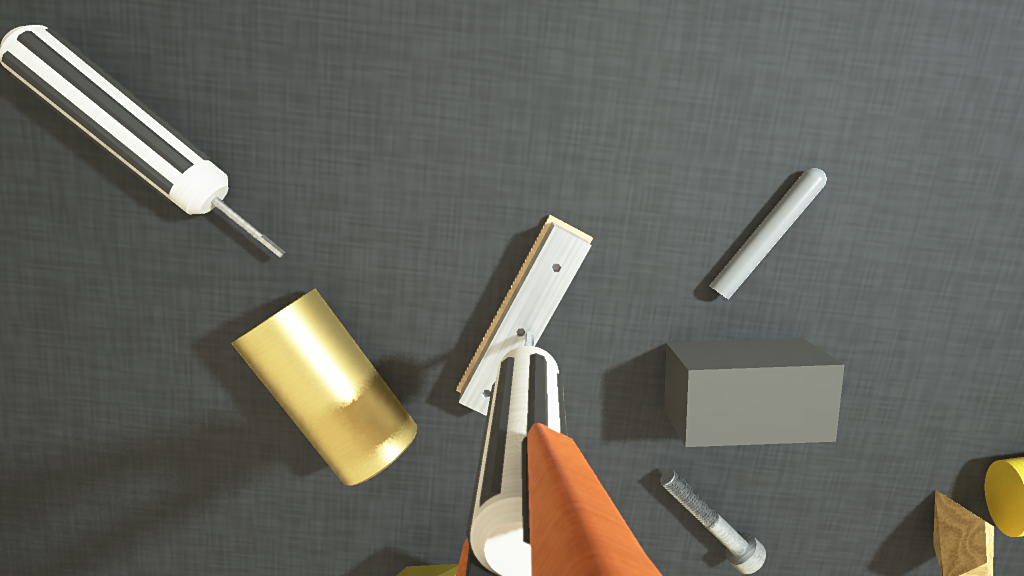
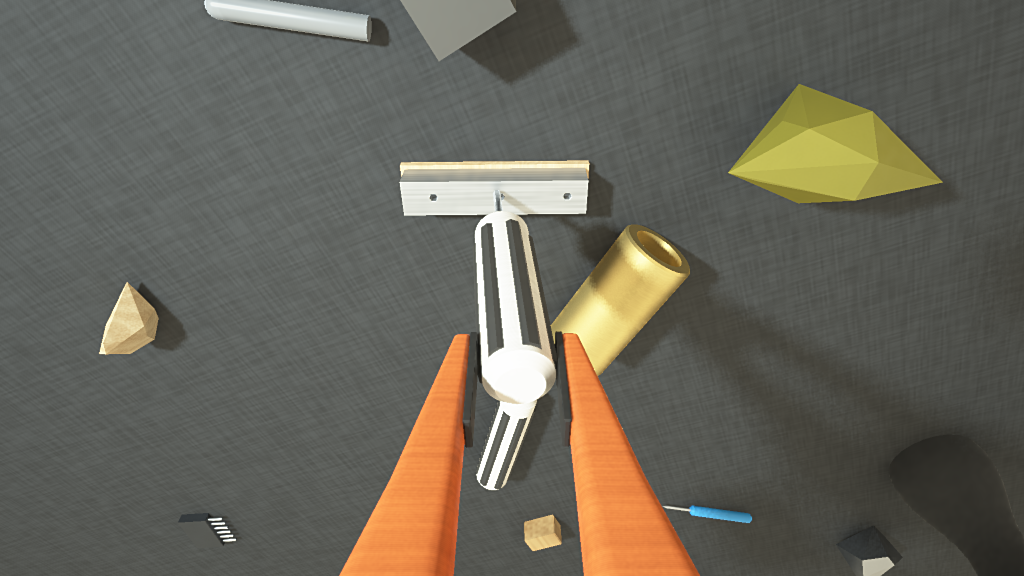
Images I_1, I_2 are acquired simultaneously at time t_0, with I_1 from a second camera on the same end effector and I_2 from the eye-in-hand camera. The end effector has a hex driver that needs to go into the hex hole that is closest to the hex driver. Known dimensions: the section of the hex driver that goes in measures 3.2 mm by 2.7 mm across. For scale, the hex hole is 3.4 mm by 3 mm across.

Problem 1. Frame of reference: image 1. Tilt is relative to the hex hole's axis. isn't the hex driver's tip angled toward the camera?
yes
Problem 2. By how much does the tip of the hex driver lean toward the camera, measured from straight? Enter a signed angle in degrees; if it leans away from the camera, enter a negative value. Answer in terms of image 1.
3°
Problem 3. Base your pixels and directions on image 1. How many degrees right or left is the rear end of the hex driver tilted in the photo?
3° left.
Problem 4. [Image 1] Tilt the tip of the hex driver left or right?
Left
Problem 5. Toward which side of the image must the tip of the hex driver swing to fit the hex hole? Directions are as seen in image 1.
Left
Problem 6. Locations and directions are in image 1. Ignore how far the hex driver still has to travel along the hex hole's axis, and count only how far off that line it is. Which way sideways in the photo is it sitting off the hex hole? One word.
right
